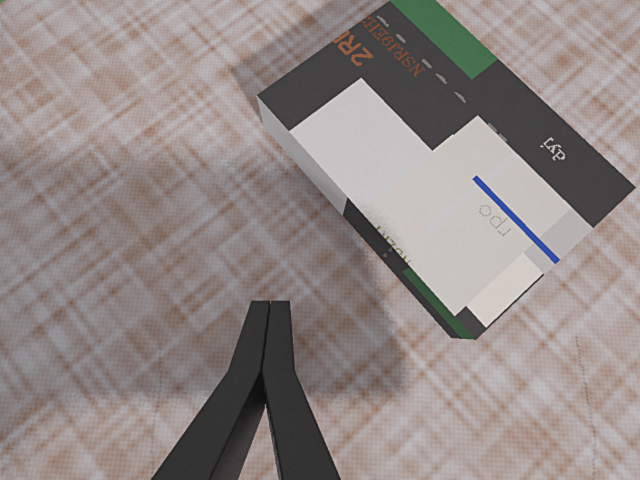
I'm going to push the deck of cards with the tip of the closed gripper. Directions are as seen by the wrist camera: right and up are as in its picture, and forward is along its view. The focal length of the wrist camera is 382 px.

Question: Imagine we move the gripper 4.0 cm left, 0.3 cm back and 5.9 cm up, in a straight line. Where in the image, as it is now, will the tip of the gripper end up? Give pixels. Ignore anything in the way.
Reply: (104, 76)

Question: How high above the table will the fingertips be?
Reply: 2.4 cm

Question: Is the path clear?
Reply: Yes
